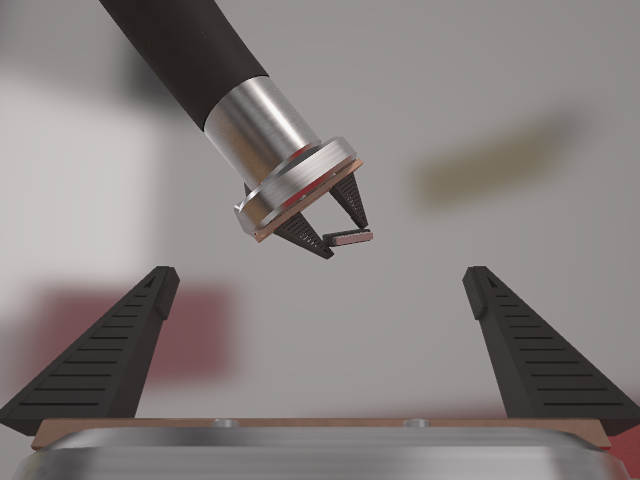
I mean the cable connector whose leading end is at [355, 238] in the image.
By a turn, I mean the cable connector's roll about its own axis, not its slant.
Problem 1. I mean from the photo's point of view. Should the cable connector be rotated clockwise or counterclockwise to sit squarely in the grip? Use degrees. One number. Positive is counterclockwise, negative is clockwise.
26
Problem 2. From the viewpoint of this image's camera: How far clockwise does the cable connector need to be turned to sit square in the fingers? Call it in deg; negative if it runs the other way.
-26
